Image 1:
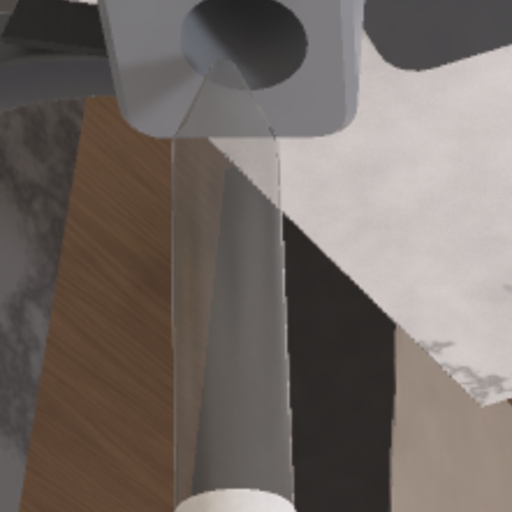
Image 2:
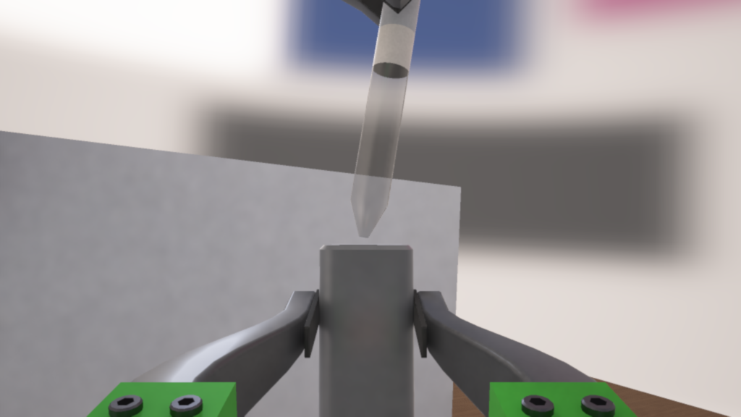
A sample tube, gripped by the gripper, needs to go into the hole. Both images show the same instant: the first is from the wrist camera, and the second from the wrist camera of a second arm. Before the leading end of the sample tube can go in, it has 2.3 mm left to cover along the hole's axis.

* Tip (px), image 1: (223, 68)
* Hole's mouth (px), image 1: (243, 42)
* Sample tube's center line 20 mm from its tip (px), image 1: (227, 226)
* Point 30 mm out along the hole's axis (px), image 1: (217, 256)
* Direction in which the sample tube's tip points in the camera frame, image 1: [-0.02, -0.91, 0.42]
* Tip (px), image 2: (363, 236)
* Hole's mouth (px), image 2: (358, 244)
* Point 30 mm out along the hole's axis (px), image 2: (358, 144)
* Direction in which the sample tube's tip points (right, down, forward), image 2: [-0.16, 0.98, -0.15]
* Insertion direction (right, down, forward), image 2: [0.00, 1.00, -0.06]
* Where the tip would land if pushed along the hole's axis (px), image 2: (363, 244)
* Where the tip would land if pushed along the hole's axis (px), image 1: (225, 53)
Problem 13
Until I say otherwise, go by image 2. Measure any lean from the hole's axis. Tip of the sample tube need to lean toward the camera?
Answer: No
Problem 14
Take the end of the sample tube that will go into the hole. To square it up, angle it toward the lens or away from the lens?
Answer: Away from the lens
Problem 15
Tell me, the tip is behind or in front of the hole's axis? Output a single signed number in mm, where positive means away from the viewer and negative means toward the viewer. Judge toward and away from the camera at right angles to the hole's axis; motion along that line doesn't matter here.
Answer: -2
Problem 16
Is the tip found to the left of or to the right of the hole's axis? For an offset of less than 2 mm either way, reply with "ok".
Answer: ok
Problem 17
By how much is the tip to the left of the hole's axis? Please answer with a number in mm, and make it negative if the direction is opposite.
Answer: -1
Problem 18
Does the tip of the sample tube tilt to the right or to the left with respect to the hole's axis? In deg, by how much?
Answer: 9° left
